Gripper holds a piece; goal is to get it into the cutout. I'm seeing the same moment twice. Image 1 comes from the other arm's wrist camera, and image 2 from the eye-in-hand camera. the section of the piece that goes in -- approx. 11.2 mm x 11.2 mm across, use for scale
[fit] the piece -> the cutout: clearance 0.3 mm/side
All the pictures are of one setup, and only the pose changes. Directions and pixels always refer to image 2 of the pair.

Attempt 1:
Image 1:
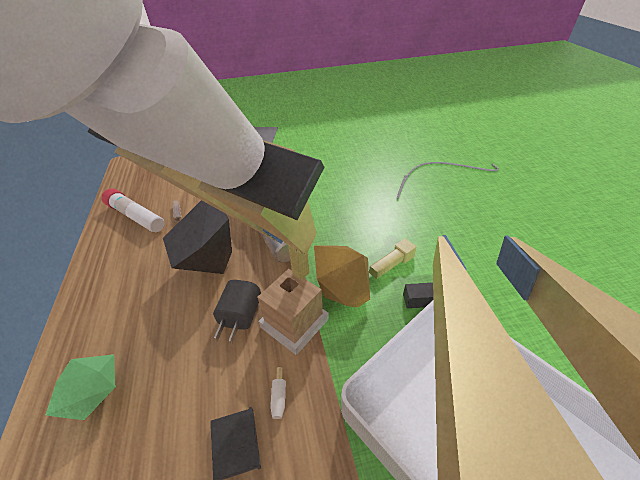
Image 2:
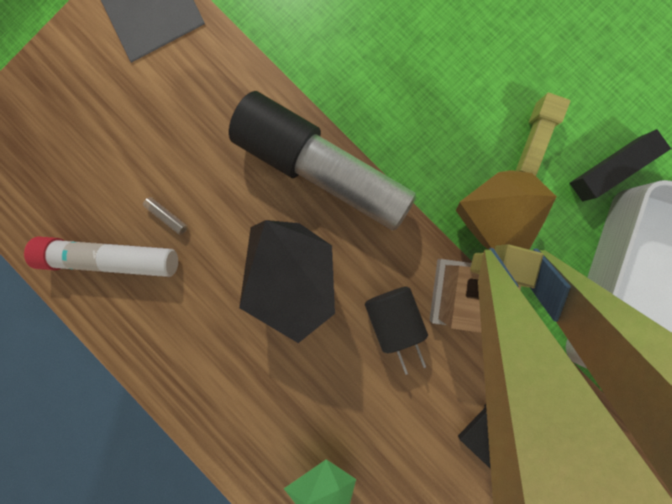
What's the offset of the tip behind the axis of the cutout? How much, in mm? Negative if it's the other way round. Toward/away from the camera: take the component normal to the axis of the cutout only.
0
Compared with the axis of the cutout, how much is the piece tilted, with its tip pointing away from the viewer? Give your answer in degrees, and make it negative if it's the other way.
0
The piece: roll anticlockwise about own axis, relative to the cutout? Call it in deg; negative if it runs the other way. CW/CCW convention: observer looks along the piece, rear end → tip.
-7
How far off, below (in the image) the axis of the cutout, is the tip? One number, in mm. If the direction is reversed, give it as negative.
-15
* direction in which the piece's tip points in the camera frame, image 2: [0.05, 0.01, 1.00]
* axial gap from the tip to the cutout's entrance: 1 mm

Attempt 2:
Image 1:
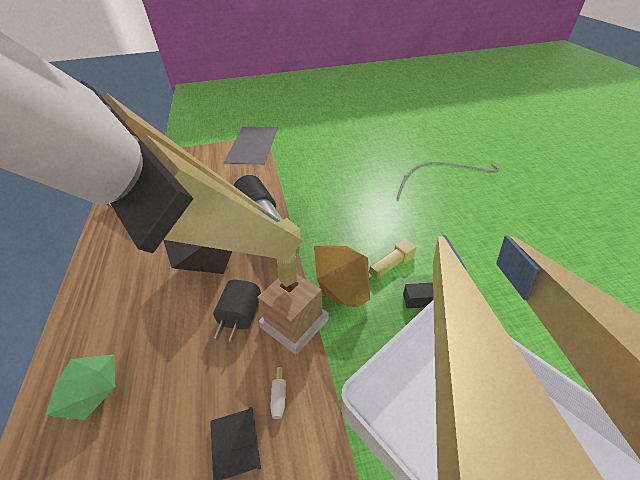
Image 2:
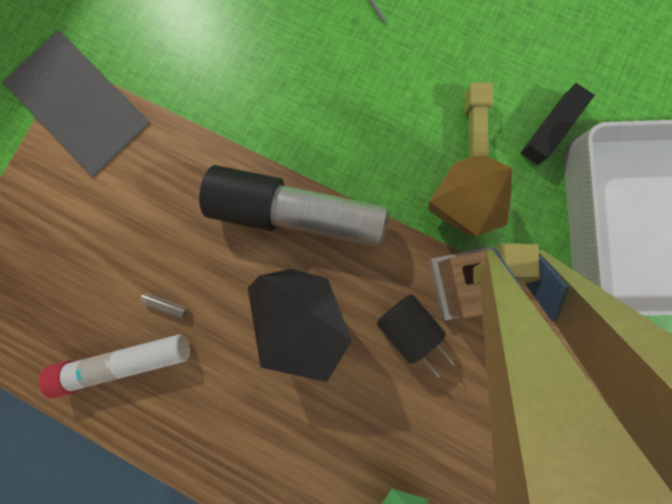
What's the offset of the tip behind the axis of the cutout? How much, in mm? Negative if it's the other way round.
2
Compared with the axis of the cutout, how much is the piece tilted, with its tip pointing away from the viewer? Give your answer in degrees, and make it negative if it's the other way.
1
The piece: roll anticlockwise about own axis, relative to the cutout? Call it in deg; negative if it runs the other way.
-12
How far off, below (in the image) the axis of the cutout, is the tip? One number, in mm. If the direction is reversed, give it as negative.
2
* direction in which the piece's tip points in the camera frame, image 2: [0.07, 0.18, 0.98]
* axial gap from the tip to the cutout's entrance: 10 mm

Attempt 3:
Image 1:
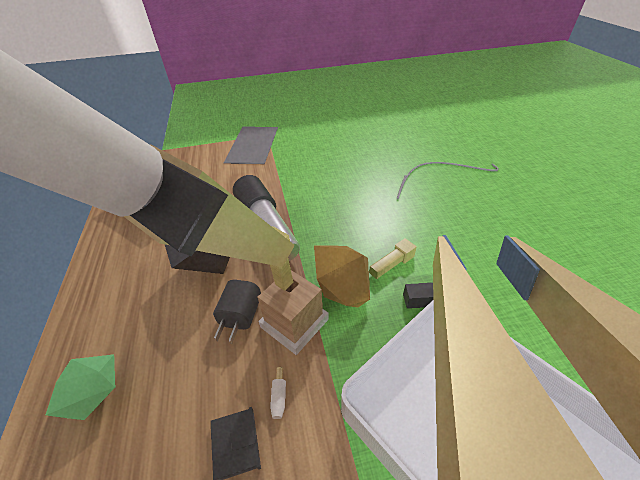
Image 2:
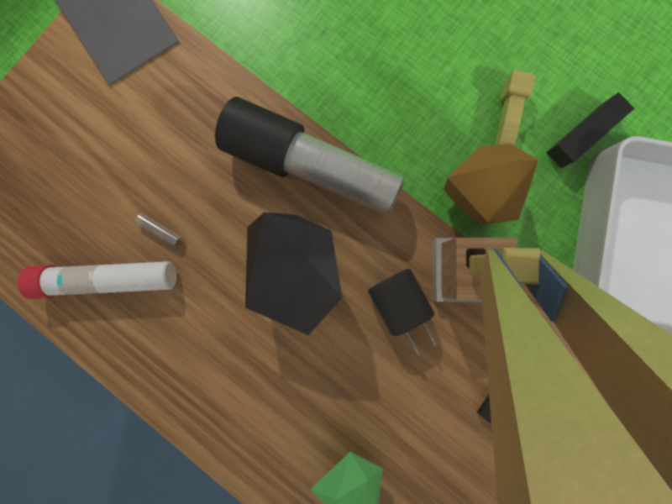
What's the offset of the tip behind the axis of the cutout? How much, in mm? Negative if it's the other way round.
-1
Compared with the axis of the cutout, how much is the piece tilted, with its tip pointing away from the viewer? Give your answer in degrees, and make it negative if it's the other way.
1
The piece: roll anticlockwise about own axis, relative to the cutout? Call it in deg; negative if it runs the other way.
0
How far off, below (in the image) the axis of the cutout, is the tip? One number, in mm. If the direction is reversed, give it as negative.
4
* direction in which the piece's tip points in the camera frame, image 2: [0.03, 0.02, 1.00]
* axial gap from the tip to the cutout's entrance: 6 mm
